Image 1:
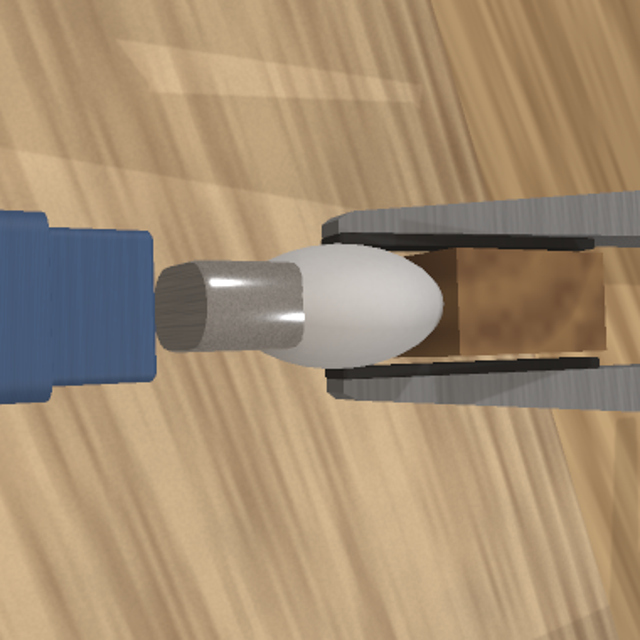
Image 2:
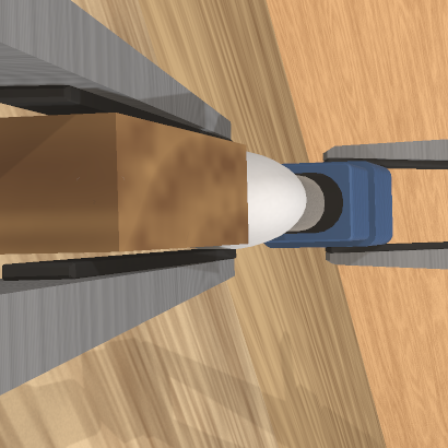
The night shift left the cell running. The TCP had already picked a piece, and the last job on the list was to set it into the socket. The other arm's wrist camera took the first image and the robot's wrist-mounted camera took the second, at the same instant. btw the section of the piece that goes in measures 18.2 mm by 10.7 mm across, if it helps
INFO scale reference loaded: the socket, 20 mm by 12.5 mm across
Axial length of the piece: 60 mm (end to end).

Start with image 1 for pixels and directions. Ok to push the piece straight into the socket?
Yes. It's lined up and straight, so guide it straight in.
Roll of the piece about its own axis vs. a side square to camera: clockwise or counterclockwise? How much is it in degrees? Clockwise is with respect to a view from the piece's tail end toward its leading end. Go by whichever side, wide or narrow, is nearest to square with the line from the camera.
3° clockwise
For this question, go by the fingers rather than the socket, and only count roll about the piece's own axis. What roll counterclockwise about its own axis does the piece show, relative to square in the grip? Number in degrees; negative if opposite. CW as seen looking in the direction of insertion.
0
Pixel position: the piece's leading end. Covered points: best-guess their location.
[178, 307]
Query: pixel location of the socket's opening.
[120, 311]
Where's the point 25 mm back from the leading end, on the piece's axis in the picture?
[356, 306]
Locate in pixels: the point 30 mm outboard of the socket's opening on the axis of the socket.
[343, 309]
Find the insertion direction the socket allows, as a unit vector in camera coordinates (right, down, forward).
[-0.85, 0.01, -0.52]
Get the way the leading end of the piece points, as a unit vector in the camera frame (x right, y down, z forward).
[-0.85, 0.01, -0.52]
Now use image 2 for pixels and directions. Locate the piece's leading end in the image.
[281, 204]
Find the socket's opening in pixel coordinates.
[296, 203]
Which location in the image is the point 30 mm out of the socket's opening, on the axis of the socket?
[217, 197]
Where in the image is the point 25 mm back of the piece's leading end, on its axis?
[210, 198]
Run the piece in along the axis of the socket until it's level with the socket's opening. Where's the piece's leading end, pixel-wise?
[296, 205]
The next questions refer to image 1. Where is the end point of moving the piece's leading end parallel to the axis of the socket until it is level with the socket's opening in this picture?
[120, 307]
